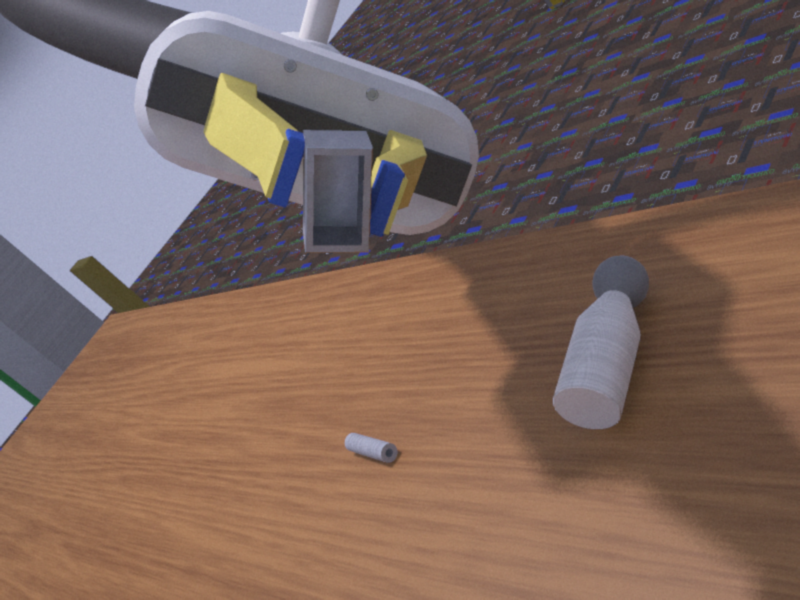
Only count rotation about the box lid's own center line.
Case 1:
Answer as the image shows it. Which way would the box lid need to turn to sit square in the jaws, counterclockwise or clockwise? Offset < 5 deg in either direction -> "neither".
Clockwise
